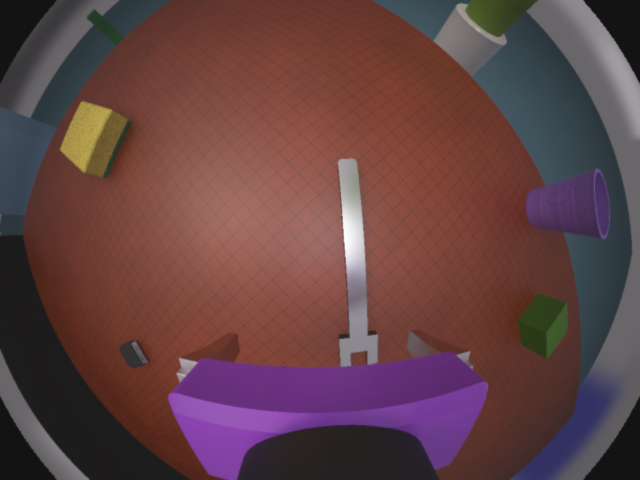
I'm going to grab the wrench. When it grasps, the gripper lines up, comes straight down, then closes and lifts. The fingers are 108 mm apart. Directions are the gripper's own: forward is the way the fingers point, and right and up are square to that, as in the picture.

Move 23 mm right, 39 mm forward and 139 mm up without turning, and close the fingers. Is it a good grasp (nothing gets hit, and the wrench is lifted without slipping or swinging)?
No.

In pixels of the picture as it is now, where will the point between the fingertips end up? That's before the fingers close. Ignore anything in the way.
[350, 140]
